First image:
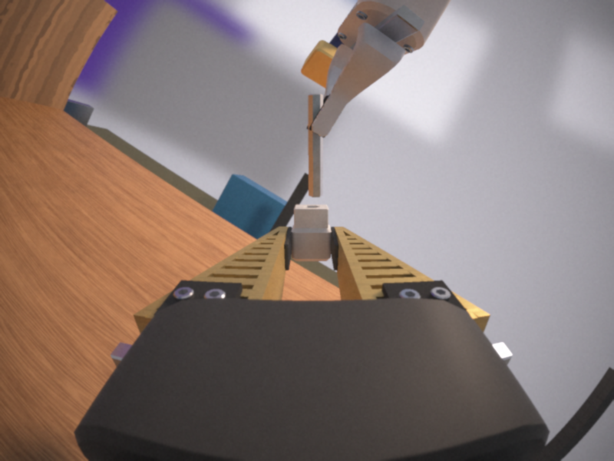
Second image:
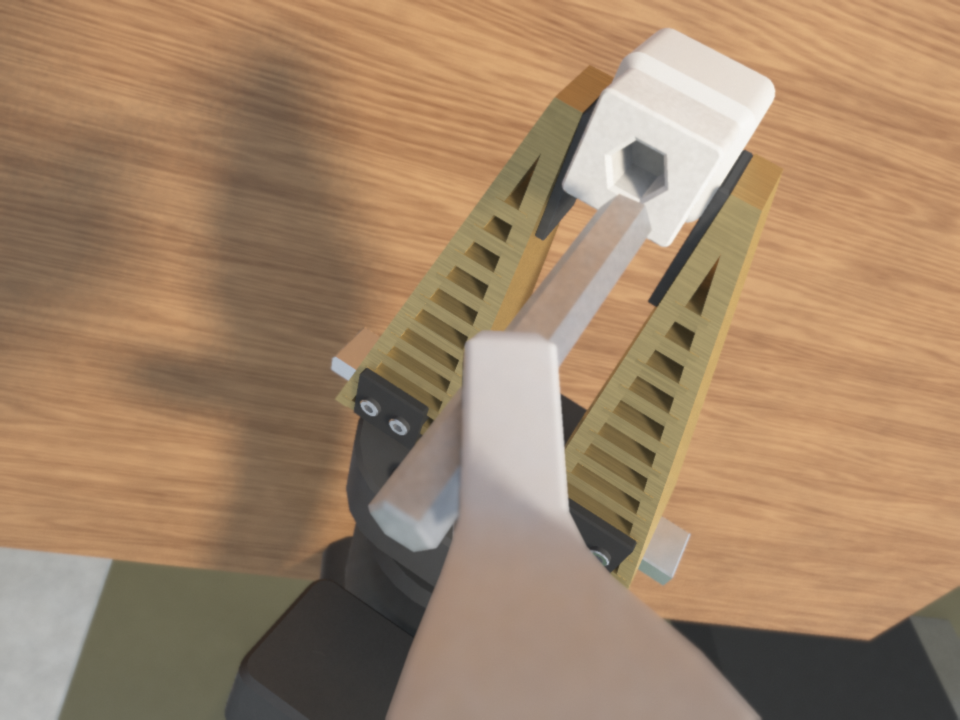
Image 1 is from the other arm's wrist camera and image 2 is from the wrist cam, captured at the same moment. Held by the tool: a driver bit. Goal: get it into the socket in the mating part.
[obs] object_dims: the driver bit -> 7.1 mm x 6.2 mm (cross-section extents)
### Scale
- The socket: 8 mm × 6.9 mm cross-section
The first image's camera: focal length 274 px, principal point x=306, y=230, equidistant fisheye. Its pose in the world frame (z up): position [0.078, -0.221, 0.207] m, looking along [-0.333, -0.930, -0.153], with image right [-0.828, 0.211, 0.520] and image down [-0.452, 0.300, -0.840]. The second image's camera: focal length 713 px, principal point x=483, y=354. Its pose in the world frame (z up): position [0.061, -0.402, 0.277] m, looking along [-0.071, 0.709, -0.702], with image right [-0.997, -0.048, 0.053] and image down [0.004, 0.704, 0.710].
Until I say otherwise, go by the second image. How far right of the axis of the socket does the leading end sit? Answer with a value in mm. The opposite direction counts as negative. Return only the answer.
1.2
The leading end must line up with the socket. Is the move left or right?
Left
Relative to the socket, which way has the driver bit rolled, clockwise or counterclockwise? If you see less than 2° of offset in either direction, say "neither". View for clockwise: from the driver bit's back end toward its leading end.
Counterclockwise
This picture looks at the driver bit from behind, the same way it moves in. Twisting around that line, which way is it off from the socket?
Counterclockwise.
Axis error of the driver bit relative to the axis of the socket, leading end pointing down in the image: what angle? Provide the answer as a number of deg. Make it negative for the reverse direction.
-9
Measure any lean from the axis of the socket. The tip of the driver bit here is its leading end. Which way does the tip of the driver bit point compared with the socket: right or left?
Right
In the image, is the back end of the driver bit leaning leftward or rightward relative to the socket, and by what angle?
Leftward, 3°
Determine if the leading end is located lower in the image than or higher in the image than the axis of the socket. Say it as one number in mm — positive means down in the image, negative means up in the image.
3.3
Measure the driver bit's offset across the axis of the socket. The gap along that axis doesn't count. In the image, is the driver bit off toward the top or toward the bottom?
Bottom
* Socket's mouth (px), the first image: x=311, y=206
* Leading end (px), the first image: x=315, y=195
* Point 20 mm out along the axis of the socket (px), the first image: x=311, y=167
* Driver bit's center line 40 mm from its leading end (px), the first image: x=315, y=114
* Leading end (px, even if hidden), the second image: x=627, y=216
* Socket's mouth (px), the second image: x=636, y=172
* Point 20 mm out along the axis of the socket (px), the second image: x=578, y=240
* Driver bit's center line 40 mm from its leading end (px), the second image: x=458, y=449
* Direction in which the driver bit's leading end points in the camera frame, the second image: [0.51, -0.66, 0.56]
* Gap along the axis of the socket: 5.8 mm
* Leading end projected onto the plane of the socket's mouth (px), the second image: x=641, y=197
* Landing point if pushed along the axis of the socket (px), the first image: x=315, y=207
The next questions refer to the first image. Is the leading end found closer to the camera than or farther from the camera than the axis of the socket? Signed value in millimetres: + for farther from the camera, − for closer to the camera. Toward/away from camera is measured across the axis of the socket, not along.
-2.8
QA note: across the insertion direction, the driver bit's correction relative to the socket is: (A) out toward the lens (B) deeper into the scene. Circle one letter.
B
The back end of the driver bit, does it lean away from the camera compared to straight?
No
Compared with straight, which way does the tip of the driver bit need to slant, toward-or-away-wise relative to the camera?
Toward the camera
